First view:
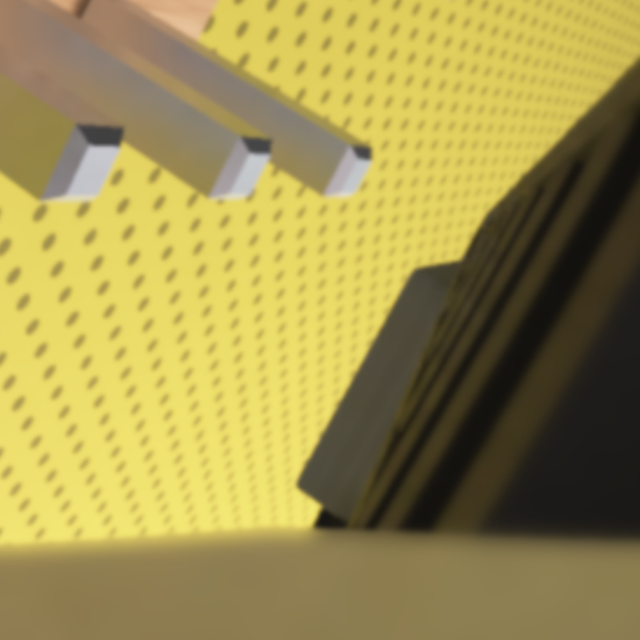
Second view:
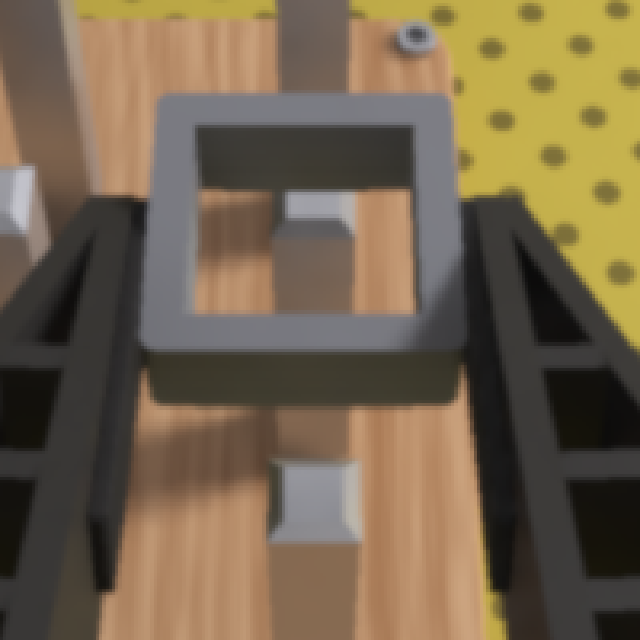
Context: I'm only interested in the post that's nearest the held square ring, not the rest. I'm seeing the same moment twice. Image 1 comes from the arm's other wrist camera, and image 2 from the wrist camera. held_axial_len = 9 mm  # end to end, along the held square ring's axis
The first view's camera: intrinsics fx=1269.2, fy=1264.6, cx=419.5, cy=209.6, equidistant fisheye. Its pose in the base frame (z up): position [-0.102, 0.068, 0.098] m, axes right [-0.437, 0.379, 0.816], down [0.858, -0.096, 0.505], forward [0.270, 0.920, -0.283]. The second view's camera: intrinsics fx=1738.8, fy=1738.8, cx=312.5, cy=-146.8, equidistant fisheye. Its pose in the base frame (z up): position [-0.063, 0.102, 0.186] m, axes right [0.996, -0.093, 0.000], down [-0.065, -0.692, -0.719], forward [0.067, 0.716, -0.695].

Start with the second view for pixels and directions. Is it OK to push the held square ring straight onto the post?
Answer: Yes. It's lined up and straight, so guide it straight on.
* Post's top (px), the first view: (93, 171)
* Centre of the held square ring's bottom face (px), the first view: (397, 363)
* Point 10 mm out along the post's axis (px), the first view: (165, 220)
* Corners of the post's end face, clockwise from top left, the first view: (89, 145), (120, 147), (97, 195), (66, 196)
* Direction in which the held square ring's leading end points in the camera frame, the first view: [-0.82, -0.50, 0.28]
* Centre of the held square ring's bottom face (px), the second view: (304, 279)
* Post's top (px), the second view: (313, 494)
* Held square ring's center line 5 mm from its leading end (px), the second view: (304, 244)
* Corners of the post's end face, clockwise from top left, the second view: (283, 467), (343, 467), (344, 521), (282, 521)
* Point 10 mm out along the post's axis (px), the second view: (313, 448)
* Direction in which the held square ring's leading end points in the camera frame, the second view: [0.00, 0.72, 0.70]
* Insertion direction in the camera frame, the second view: [0.00, 0.72, 0.70]
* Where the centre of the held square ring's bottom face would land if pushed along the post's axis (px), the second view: (306, 483)
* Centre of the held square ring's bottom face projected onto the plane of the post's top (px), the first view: (102, 165)

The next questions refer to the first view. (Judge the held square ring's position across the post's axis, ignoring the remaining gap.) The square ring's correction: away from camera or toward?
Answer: Toward the camera.
